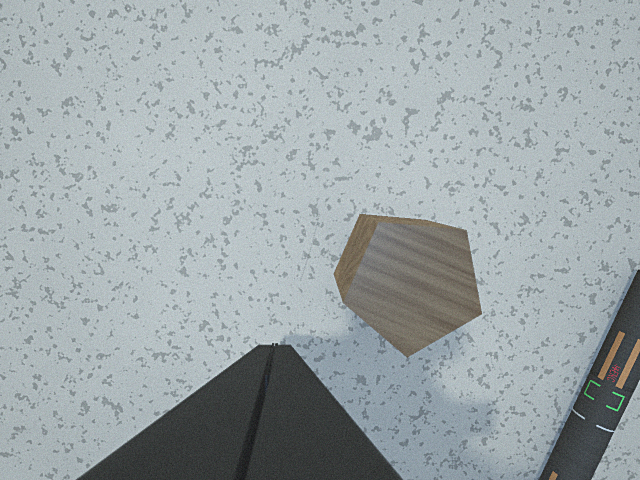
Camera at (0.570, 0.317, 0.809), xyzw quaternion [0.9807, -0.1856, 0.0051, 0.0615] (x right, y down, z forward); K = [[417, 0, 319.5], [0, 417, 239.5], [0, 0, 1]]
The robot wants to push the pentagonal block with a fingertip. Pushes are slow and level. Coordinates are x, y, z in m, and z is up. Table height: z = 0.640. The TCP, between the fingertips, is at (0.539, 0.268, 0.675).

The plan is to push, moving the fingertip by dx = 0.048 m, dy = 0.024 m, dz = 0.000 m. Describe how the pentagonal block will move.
It slides, and turns clockwise by about 50° (seen from above).

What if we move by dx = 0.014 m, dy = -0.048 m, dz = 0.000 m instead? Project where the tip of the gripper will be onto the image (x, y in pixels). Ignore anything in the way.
(365, 469)
